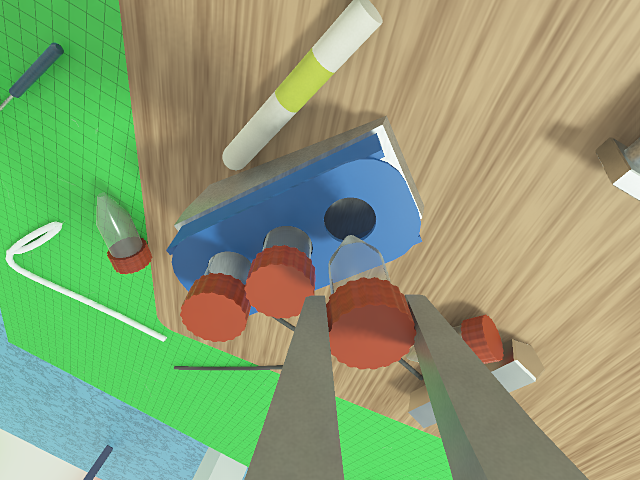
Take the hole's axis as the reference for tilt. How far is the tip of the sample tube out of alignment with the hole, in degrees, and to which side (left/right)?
4.4 degrees, left
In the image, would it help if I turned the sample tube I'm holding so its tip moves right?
Yes
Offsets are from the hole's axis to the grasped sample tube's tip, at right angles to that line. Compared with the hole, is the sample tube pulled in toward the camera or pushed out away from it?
Pushed out
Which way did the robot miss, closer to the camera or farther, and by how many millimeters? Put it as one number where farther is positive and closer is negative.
+5 mm
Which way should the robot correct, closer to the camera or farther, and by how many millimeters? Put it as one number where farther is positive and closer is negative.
-5 mm
